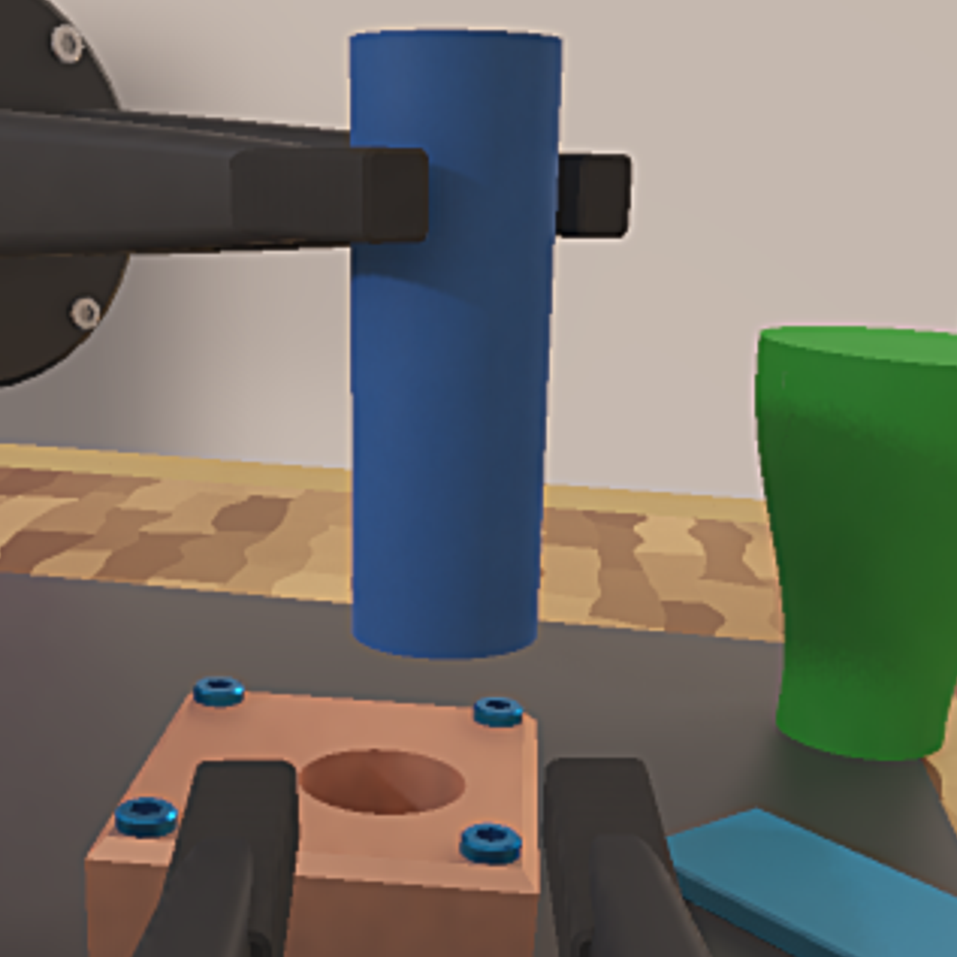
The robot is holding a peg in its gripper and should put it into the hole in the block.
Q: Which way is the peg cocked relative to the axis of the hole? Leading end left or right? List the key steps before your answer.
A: Leading end at [444, 632]
50 mm back along its center line: [454, 128]
If it were straight, that would be at [476, 129]
The difference has a component of 21.5 px left
At about 10.45 px/mm, that's 21.5 / 10.45 = 2.1 mm
Its rear end leans asin(2.1 / 50) = 2° that way, so its leading end points right
Answer: Right
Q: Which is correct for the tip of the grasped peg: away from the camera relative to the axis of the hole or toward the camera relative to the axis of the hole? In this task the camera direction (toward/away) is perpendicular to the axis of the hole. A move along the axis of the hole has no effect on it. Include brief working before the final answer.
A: Leading end at [444, 632], hole at [382, 780]
Gap along the axis ≈ 22.5 mm
Pushed straight in, it lands at [432, 820]
Its miss has a component of 37.5 px toward the camera
Scale that way ≈ 3.39 px/mm
Offset = 37.5 / 3.39 = 11.1 mm
Answer: Toward
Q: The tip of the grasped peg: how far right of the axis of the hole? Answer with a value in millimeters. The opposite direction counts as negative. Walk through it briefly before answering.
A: Leading end at [444, 632], hole at [382, 780]
Gap along the axis ≈ 22.5 mm
Pushed straight in, it lands at [432, 820]
Its miss has a component of 52.6 px right
Scale that way ≈ 8.49 px/mm
Offset = 52.6 / 8.49 = 6.2 mm
Answer: 6.2
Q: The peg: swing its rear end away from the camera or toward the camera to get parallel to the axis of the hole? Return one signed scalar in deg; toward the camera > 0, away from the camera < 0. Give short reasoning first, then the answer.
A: If it were straight, the peg would be seen about 73° from end-on
It's seen about 74° from end-on
Its rear end leans 74 - 73 = 1° away from the camera, so its leading end points toward the camera
Answer: 1
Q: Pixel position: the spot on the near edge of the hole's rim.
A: [379, 814]
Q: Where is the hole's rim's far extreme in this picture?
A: [385, 749]
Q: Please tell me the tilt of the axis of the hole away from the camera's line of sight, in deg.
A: 67°
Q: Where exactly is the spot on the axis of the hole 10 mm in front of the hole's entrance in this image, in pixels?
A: [386, 702]
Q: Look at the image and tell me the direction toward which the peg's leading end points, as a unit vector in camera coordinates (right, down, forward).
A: [-0.01, 0.93, 0.38]
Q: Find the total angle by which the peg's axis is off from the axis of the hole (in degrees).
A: 3°
